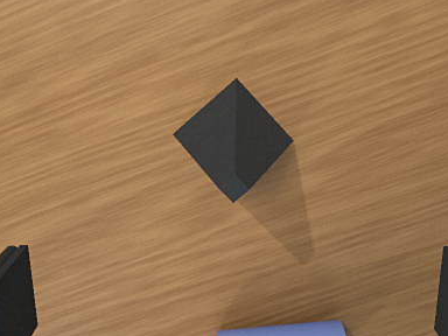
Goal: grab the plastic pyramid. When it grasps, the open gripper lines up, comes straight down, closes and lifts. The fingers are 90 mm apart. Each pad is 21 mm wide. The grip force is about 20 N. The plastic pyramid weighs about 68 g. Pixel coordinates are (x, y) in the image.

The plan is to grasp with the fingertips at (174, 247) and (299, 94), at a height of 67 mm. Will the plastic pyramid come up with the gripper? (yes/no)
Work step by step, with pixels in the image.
Way in: clear.
The fingers overlap it by 4 mm from their tips.
Width at the pads: 13 mm
Once gripped, the pads press on it about 15° from head-on.
Weight: about 68 g
Center of mass: (233, 149), 0 mm horizontally from the middle of where it's gripped
The pads can hold that.
Answer: yes
